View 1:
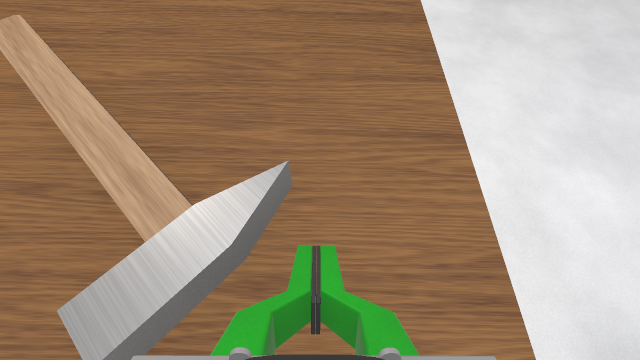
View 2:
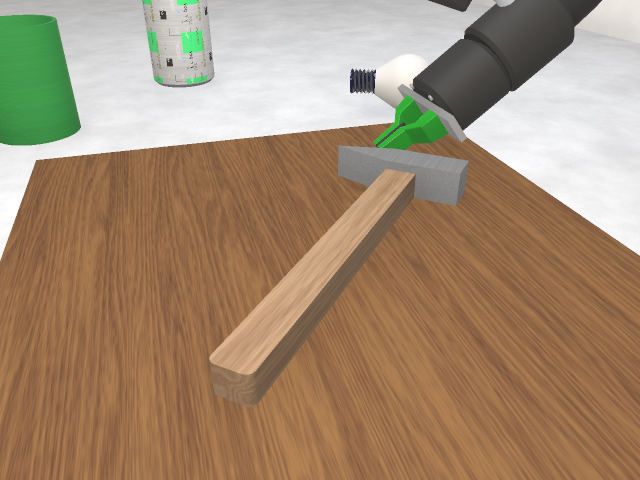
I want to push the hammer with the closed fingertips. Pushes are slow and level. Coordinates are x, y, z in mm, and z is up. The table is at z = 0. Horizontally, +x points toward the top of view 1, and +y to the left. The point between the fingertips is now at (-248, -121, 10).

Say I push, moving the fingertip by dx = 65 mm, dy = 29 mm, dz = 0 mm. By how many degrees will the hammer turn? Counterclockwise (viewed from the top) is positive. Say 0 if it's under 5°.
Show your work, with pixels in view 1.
The push goes from (316, 260) to (265, 143).
In view 1, it goes mostly up.
The center of mass is at (171, 233).
The push's line passes right of the center of mass.
Pushing up, right of the center of mass, turns it counterclockwise.
Answer: 30

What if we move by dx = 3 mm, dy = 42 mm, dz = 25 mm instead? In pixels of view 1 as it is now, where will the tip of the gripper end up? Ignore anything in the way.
(203, 235)

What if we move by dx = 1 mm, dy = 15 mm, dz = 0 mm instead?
(281, 258)

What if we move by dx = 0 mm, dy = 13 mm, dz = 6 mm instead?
(285, 257)
